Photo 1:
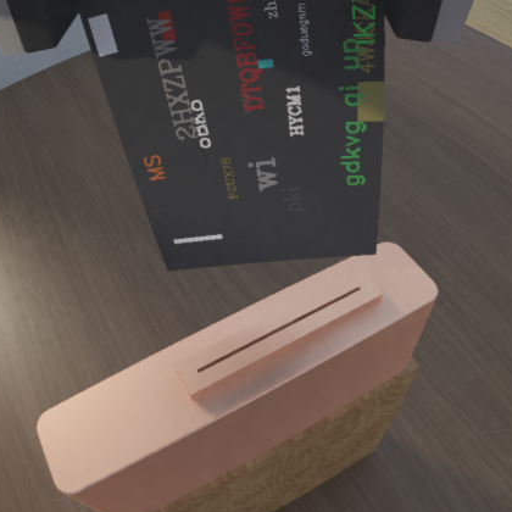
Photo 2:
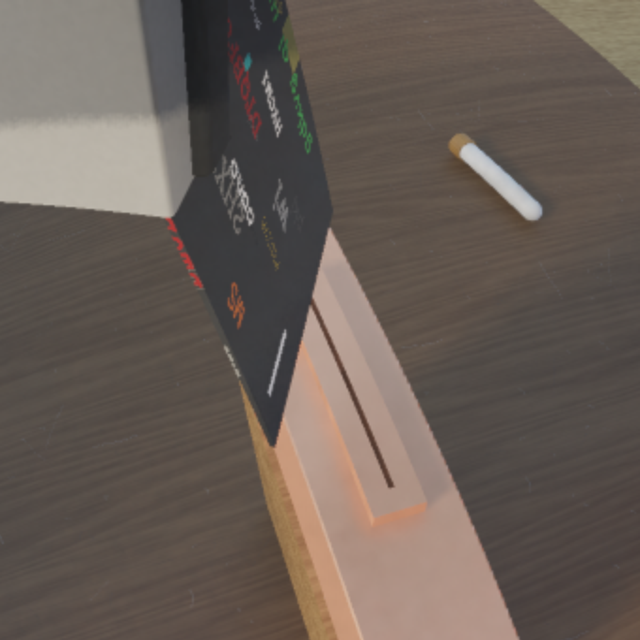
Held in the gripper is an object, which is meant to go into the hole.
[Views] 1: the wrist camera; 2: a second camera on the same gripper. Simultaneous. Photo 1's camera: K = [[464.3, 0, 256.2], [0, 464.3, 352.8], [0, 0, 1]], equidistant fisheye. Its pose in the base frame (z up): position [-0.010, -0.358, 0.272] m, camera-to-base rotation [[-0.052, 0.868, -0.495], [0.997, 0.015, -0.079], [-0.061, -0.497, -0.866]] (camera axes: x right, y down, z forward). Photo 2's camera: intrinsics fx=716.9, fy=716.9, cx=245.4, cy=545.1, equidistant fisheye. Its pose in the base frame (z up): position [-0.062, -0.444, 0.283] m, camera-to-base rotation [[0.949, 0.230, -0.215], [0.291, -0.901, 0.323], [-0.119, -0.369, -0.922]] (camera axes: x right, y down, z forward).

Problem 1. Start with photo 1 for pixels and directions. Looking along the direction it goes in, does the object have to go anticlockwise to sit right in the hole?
Yes

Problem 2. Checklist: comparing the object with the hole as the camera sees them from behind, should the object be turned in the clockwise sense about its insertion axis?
No

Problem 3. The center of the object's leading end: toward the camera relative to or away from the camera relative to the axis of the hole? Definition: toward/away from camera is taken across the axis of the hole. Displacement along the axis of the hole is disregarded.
away

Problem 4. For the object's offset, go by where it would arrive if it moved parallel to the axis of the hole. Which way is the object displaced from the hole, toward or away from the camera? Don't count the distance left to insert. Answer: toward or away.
away

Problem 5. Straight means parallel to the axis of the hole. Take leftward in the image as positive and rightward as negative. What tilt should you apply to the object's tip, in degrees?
3.7°

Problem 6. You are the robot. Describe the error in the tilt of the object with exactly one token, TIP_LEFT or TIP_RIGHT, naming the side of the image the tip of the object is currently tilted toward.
TIP_RIGHT

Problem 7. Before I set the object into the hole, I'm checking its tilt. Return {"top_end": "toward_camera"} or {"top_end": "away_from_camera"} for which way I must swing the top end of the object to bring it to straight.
{"top_end": "toward_camera"}

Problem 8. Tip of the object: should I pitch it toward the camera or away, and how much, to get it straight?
Away, 5.9°
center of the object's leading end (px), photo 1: (270, 261)
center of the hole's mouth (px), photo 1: (283, 327)
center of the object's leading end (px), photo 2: (305, 316)
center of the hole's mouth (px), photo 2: (344, 375)
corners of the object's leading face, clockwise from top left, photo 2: (327, 216), (332, 216), (277, 440), (272, 440)
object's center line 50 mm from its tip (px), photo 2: (238, 92)
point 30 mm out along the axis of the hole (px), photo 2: (343, 276)
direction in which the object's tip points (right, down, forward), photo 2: [0.23, 0.32, 0.92]
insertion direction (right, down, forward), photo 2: [0.12, 0.37, 0.92]
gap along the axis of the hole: 21.0 mm
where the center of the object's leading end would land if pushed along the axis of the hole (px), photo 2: (310, 381)
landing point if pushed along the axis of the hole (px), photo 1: (273, 308)
